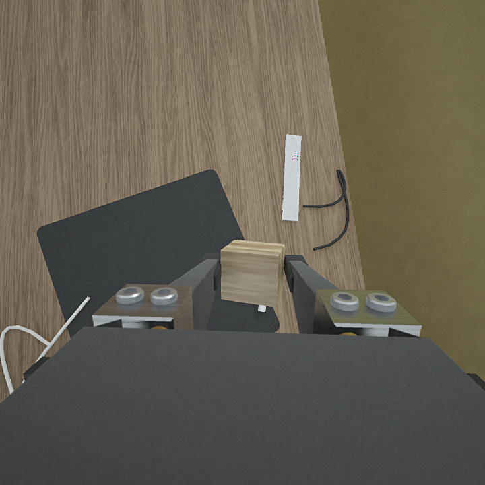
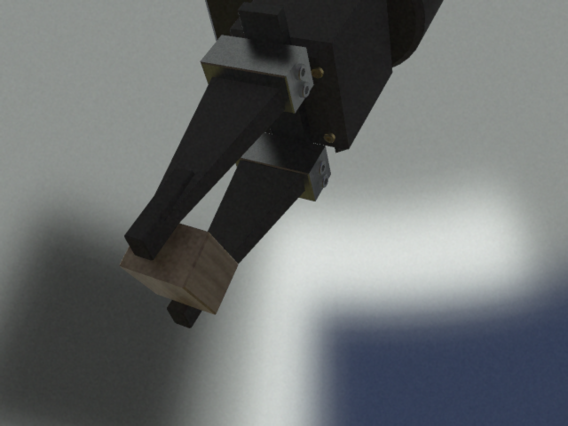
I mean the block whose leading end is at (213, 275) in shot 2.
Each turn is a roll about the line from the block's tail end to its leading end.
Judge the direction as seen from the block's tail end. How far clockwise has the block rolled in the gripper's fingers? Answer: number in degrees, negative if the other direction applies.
14
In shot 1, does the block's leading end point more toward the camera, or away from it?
away
